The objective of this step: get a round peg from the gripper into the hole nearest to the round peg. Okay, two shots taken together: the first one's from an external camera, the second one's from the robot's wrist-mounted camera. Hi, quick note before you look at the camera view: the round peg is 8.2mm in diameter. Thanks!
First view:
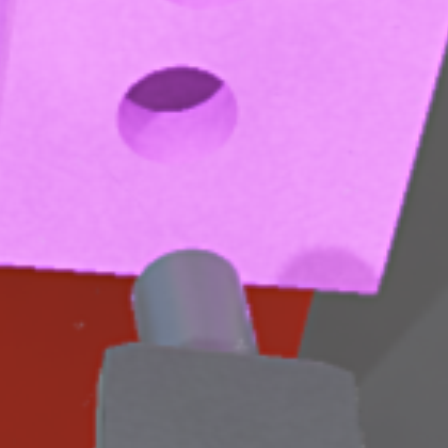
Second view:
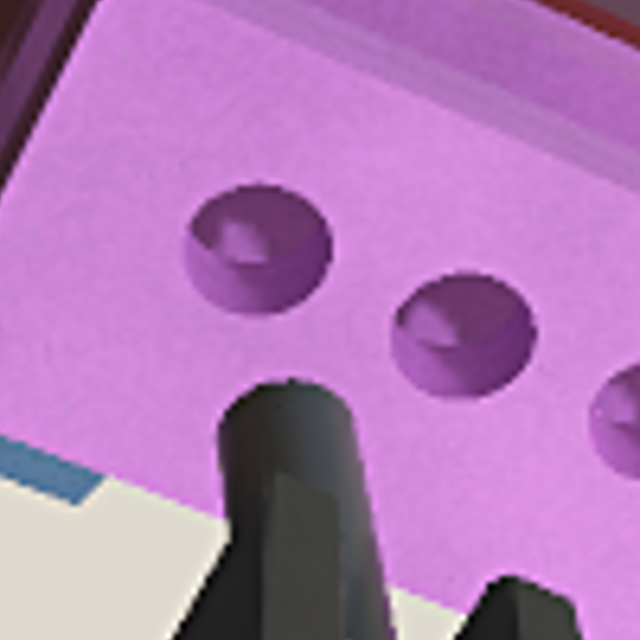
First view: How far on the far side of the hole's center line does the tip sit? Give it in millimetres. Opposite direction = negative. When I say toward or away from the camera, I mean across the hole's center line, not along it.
-0.5

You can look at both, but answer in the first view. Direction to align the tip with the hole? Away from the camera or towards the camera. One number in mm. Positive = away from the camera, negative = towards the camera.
0.5

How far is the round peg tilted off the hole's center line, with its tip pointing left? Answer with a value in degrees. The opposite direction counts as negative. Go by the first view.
3.3

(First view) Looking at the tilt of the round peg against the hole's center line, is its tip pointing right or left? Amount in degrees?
Left, 3.3 degrees

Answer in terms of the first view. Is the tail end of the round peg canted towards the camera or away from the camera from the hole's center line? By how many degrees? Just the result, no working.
Towards, 3.5 degrees

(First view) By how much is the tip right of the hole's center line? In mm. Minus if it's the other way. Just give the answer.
-0.7
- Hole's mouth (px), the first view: (177, 116)
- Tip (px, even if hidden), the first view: (185, 288)
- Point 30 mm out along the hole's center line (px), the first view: (202, 352)
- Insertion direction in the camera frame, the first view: [0.09, -0.66, 0.74]
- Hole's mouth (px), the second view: (257, 251)
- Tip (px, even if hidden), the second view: (285, 430)
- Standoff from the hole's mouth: 23.1 mm
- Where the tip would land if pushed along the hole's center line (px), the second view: (268, 242)
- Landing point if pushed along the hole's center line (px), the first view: (167, 111)
